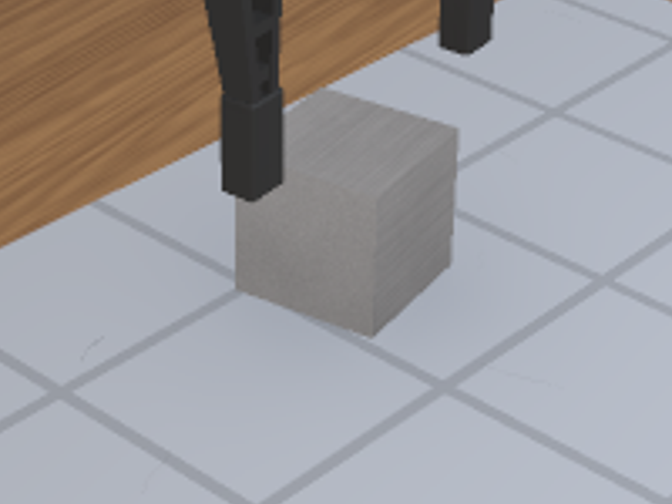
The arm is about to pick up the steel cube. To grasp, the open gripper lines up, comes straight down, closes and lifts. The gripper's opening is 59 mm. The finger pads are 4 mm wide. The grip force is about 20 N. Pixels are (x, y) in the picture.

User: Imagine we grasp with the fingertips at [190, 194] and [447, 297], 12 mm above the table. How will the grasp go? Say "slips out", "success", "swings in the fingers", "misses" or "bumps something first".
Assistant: success
